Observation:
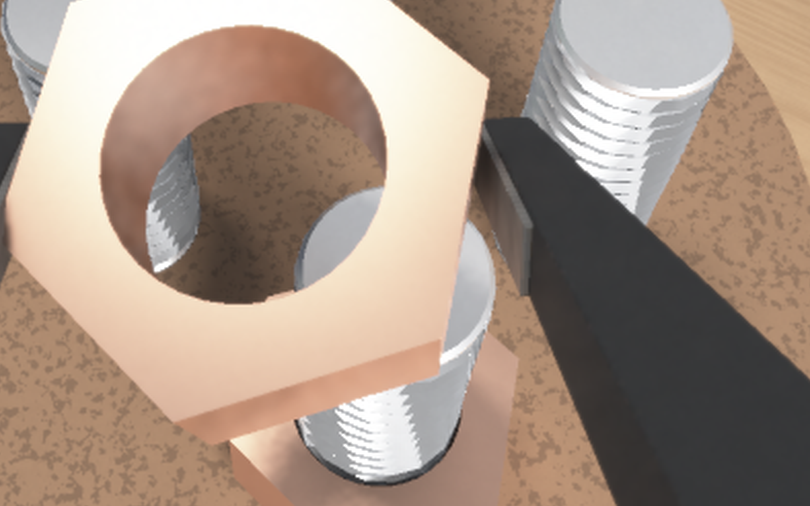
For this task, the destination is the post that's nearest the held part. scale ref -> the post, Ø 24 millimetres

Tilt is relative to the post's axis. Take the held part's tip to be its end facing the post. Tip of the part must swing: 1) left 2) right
1
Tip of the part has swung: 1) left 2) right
2
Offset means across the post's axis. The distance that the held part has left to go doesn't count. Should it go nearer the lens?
No
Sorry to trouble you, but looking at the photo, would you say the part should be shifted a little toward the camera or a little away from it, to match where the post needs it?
away
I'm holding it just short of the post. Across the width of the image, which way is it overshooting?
To the left.
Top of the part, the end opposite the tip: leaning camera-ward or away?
Camera-ward
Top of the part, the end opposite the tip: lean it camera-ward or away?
Away
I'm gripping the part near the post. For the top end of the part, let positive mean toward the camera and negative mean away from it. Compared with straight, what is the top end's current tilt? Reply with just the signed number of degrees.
12
